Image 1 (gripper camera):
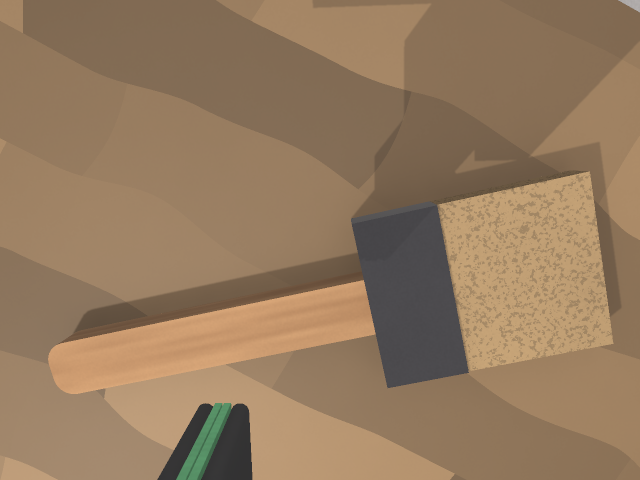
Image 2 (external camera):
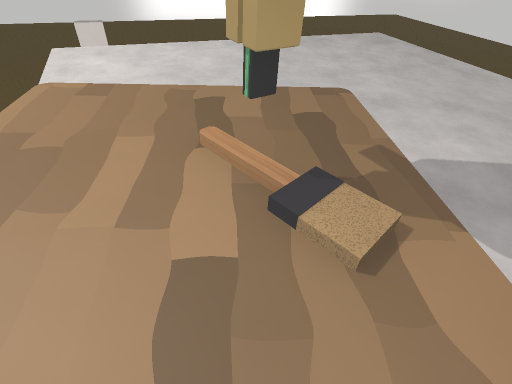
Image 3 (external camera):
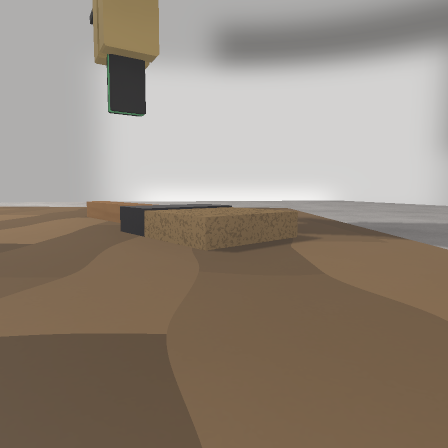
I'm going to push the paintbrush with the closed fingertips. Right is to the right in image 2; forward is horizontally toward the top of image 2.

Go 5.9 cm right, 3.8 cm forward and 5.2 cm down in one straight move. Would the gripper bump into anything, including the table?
No.
